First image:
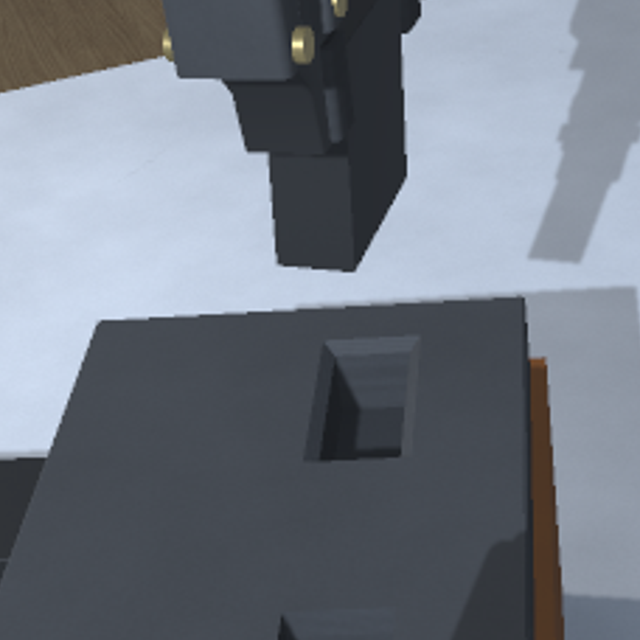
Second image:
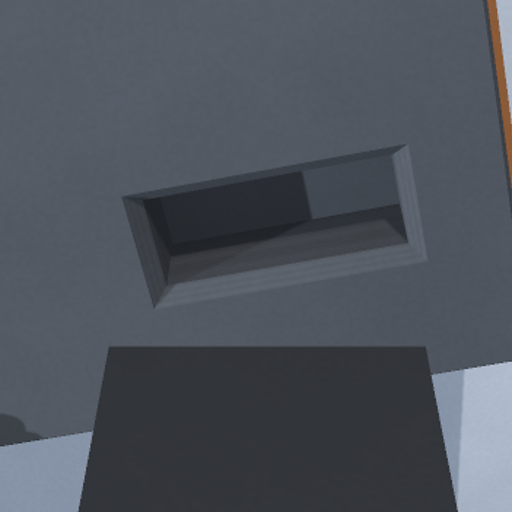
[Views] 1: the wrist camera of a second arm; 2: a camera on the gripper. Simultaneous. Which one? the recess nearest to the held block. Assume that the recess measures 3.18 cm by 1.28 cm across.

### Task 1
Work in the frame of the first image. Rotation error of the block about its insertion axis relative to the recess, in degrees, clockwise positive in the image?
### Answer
+12
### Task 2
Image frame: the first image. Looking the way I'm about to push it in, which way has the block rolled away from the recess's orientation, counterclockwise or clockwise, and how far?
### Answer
Clockwise, 12°.
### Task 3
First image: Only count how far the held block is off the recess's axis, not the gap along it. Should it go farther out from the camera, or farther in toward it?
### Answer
Farther out from the camera, 1.3 mm.
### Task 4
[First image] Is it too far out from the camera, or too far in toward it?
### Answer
Too far in toward the camera, 1.3 mm.
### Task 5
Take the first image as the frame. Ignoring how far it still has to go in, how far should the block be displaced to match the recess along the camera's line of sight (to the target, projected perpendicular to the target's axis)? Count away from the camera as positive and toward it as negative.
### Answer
+1.3 mm
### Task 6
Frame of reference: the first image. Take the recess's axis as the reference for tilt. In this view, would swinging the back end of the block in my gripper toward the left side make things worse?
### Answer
No
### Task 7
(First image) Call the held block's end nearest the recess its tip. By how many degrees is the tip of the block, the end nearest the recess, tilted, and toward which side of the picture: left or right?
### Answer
3° to the left
